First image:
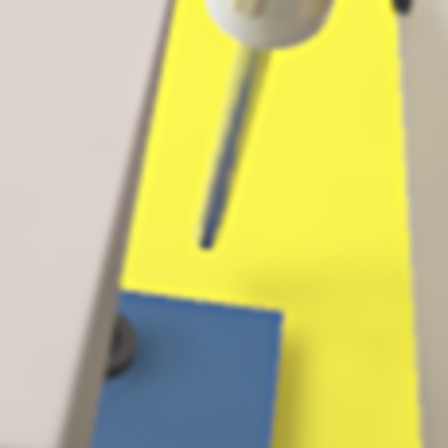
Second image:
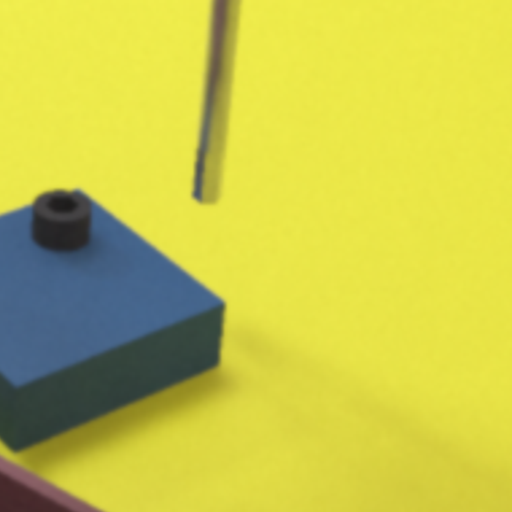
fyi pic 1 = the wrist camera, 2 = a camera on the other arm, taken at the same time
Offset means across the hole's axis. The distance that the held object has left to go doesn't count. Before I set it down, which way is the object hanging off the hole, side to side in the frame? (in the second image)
Right

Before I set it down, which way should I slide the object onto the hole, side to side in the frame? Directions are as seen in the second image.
Left

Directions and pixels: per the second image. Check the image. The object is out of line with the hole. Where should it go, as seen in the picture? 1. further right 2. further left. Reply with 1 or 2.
2

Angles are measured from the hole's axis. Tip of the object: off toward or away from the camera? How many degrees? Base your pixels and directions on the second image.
Away, 2°

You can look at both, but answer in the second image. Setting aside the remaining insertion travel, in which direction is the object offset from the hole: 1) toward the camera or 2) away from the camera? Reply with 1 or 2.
2
